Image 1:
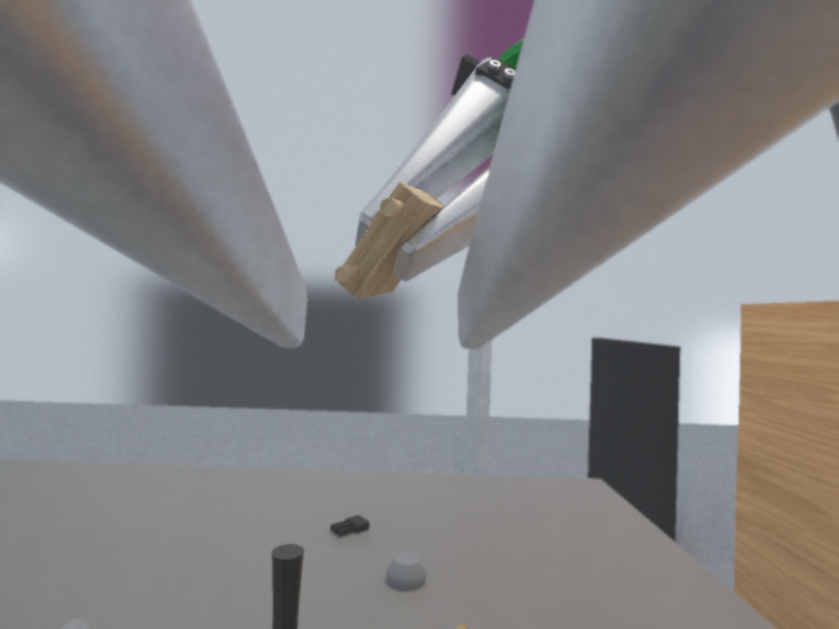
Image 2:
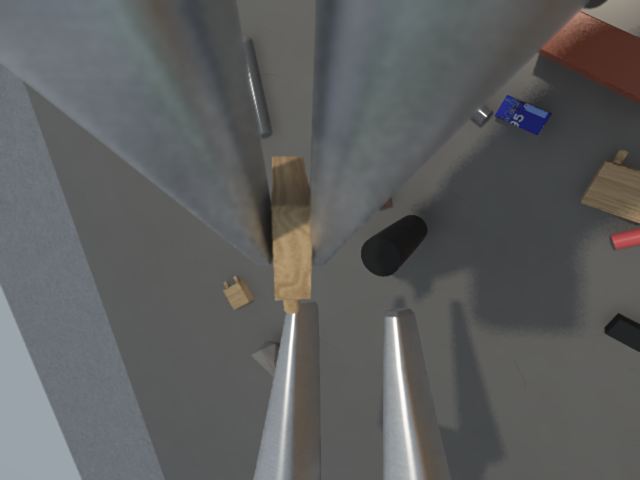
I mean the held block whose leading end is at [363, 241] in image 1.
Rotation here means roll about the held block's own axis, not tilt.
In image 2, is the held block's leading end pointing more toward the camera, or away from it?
Away

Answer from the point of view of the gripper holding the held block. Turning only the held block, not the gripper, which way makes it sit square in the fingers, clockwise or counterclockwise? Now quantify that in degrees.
Clockwise, 4 degrees
